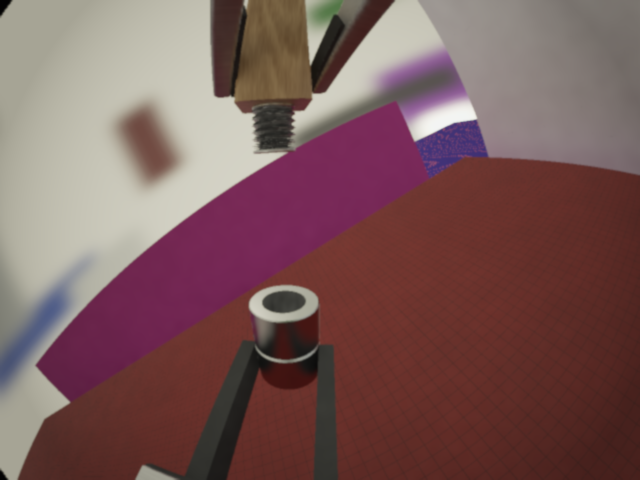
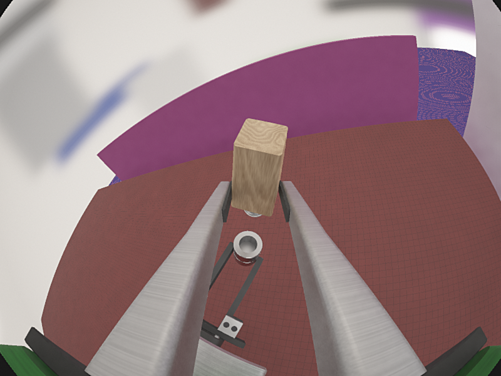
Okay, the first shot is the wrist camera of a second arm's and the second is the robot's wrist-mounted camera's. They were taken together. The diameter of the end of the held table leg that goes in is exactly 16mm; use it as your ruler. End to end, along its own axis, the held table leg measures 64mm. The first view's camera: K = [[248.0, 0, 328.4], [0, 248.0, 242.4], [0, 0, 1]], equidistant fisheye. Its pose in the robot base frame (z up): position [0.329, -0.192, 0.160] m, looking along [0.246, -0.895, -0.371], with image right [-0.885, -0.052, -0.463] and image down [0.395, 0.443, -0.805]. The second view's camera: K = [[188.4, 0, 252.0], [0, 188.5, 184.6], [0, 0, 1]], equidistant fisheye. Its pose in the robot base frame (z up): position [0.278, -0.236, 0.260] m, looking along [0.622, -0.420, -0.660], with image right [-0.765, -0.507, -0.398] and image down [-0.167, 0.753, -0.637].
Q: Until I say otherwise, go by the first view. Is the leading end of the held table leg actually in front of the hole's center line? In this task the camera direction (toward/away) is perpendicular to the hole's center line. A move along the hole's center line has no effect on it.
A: No
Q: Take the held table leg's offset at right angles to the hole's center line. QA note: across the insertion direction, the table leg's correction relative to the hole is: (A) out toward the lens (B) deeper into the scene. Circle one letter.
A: A
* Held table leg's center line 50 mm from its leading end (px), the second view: (260,157)
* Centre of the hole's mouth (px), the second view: (248,244)
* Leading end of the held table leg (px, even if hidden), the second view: (254,207)
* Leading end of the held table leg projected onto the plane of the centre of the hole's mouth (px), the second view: (248,235)
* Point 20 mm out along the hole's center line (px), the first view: (281,251)
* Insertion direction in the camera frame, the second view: [-0.09, 0.59, 0.80]
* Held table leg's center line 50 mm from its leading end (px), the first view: (275,27)
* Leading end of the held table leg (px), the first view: (274,152)
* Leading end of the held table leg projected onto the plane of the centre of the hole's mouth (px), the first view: (278,291)
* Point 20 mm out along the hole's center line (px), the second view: (249,236)
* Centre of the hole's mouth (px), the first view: (283,301)
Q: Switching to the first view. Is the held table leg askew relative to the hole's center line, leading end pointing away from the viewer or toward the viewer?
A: Away
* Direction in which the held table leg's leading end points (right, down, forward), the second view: [-0.04, 0.56, 0.83]
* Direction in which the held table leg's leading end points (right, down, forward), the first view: [0.01, 0.94, 0.35]
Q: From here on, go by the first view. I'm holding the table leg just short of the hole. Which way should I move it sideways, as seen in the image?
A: Right.
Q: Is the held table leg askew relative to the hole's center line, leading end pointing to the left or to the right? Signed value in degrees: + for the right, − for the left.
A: +2
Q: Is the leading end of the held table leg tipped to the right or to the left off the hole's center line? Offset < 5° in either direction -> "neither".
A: neither
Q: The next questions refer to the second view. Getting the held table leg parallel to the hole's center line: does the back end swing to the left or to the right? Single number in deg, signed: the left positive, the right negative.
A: -2
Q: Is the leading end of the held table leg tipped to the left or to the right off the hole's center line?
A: Right
